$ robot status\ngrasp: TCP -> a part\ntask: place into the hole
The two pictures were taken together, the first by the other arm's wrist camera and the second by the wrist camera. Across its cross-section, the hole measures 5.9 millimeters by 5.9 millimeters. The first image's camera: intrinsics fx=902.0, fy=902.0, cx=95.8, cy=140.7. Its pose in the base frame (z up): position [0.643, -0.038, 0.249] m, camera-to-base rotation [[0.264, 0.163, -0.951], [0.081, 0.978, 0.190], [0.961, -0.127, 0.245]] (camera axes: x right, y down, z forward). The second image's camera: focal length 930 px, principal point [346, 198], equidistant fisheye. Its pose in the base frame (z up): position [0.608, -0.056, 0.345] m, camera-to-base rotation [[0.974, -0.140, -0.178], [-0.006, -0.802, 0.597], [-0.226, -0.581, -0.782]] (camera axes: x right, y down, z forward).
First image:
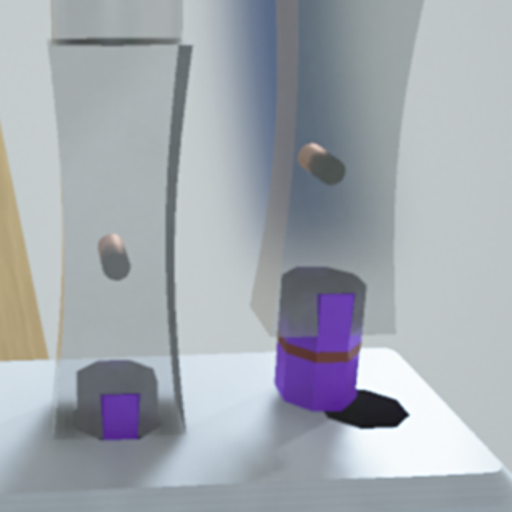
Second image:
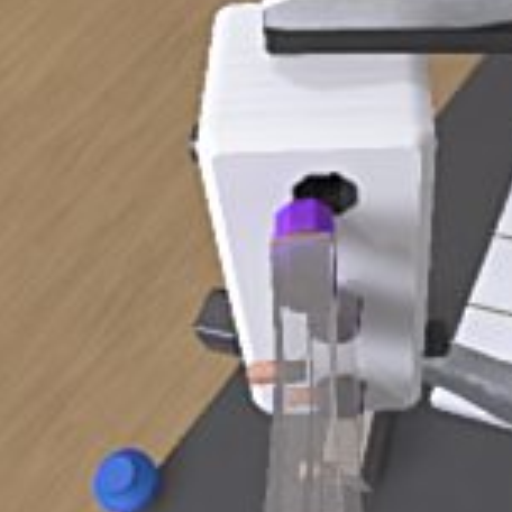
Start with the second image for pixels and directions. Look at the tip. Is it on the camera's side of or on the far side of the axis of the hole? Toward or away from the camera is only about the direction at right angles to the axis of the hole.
far side

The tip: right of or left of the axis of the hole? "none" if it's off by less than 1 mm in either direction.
left

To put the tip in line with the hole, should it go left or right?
right

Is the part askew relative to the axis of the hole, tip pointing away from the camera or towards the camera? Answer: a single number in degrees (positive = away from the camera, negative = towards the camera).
2

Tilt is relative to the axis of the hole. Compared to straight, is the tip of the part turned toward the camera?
No
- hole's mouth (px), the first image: [363, 408]
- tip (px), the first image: [314, 393]
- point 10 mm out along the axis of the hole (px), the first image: [371, 272]
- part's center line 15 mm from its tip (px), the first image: [330, 192]
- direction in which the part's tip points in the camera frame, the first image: [-0.02, 0.98, 0.21]
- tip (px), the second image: [304, 218]
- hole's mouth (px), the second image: [325, 195]
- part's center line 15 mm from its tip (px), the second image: [305, 355]
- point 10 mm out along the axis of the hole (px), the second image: [324, 285]
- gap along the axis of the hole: 0 mm
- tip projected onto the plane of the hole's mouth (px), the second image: [304, 216]
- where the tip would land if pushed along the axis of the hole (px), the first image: [314, 396]
